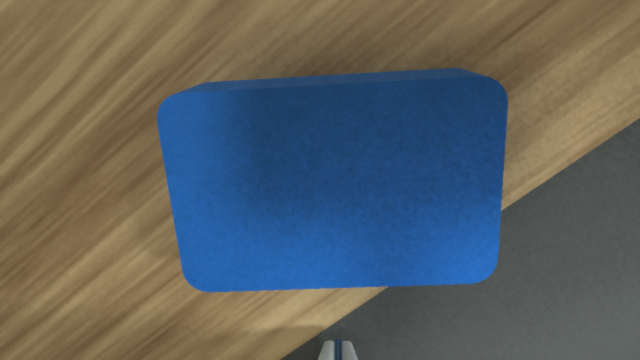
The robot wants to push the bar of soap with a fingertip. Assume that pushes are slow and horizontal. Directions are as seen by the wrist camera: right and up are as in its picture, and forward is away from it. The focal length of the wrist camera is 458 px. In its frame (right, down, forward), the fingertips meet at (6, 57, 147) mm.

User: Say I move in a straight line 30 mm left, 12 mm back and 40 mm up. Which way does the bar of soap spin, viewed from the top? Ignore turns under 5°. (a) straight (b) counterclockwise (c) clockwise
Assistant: c
